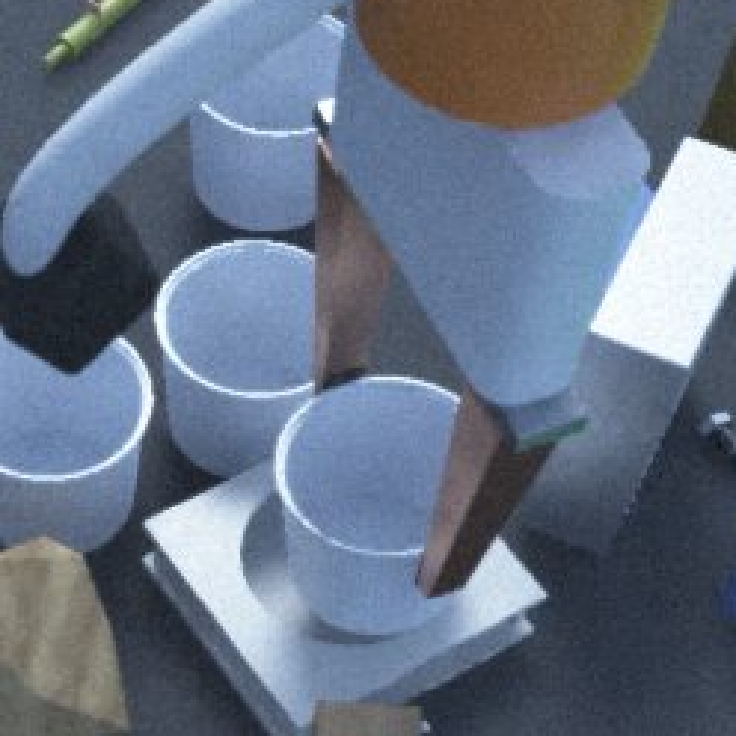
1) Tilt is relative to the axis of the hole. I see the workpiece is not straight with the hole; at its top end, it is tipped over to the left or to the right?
It is tipped to the left.

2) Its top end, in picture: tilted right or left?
left

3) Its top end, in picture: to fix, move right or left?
right

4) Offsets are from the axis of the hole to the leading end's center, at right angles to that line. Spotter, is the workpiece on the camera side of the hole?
Yes

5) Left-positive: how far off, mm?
-8.6 mm

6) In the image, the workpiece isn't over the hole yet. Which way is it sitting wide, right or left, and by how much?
Right, 8.6 mm
